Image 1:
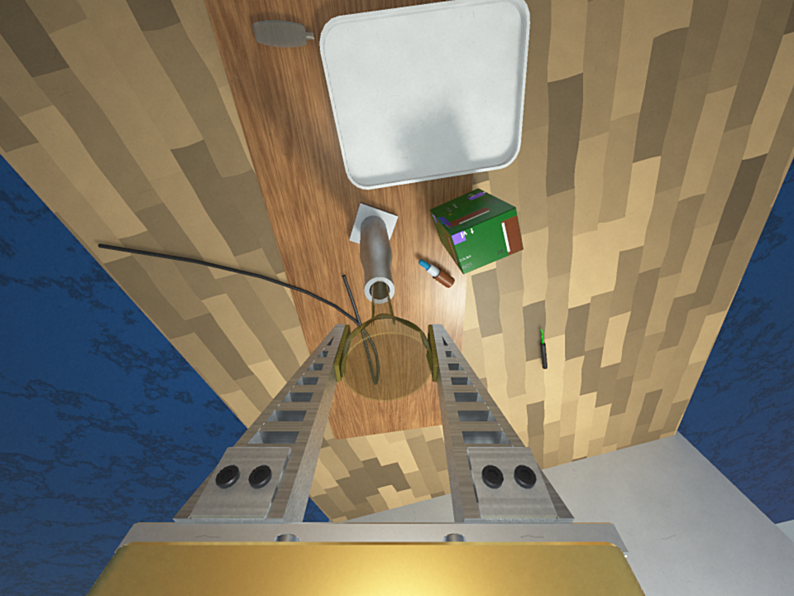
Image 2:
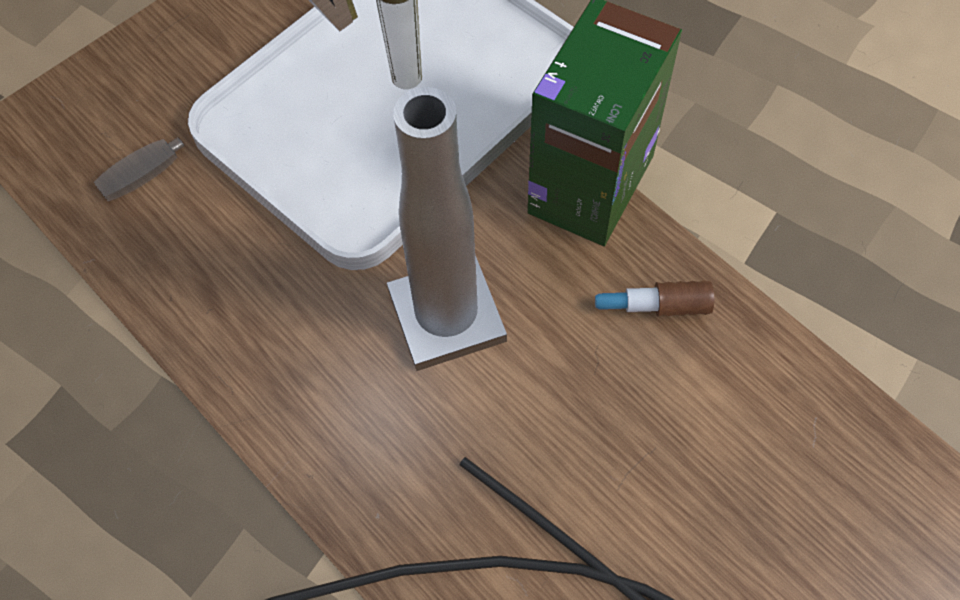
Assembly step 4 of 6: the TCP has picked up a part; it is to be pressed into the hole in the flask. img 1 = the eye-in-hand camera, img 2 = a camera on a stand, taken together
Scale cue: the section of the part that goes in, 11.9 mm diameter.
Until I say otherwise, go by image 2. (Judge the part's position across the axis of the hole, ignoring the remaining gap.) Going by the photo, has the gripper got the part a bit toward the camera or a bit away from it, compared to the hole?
A bit away from the camera, 6.4 mm.
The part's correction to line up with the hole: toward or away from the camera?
Toward
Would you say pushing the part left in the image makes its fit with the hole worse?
Yes
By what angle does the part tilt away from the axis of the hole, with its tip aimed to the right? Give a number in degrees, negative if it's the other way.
0
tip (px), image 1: [379, 287]
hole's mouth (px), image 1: [379, 290]
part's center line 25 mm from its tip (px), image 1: [382, 309]
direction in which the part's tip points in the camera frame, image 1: [-0.12, -0.51, 0.85]
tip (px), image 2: [406, 77]
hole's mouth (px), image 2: [424, 112]
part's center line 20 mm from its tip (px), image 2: [401, 32]
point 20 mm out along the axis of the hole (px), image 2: [420, 70]
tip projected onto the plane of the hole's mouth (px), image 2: [409, 97]
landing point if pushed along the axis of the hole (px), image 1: [379, 280]
